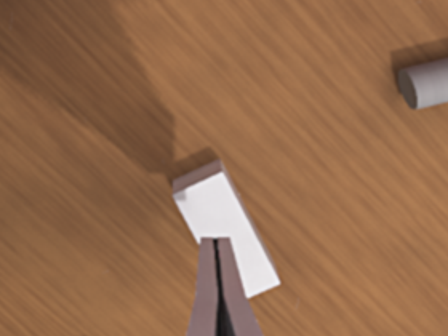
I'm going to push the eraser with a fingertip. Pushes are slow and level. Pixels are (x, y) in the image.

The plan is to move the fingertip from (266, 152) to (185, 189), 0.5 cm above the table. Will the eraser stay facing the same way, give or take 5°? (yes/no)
no
